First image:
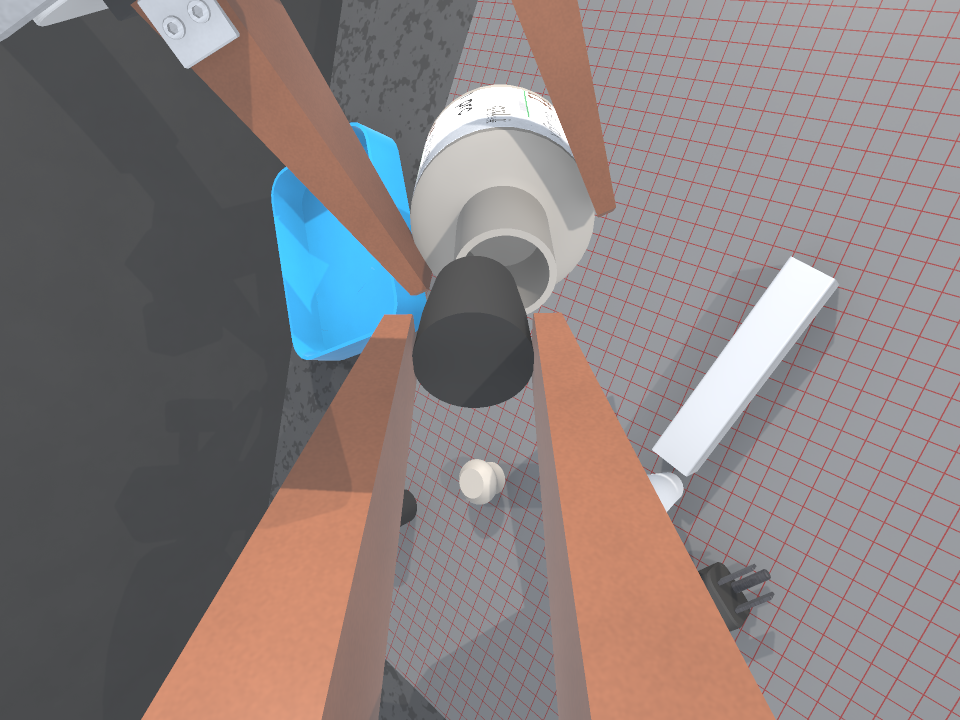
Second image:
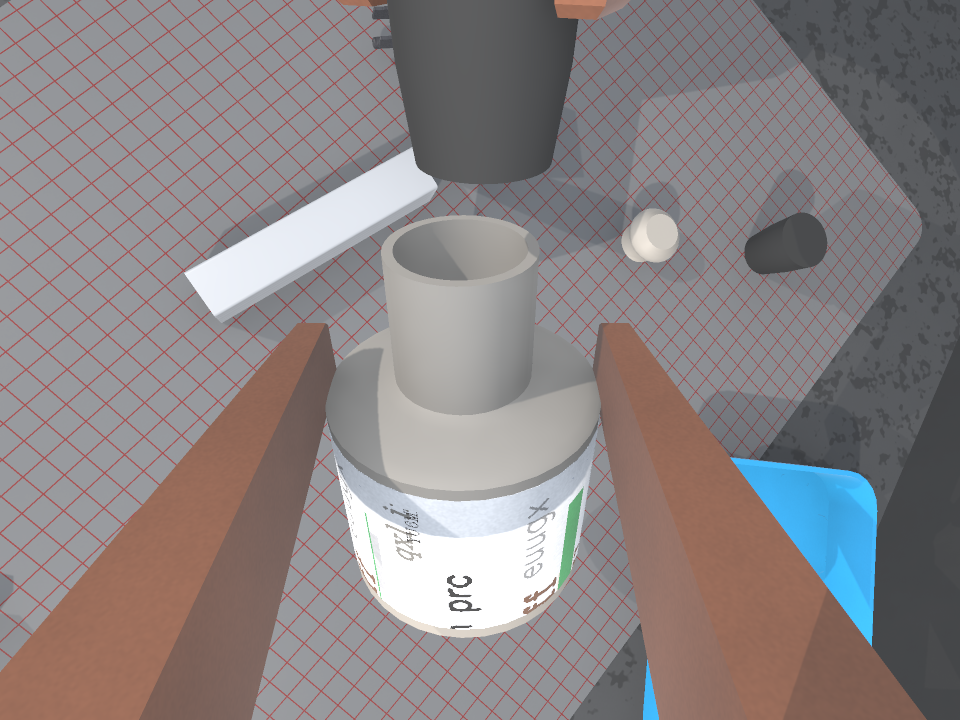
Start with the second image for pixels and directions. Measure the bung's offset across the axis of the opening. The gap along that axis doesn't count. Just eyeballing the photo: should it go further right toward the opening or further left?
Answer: It should go further left.
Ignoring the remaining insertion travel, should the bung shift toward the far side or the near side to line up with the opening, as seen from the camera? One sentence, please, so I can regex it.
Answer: It should shift toward the far side.
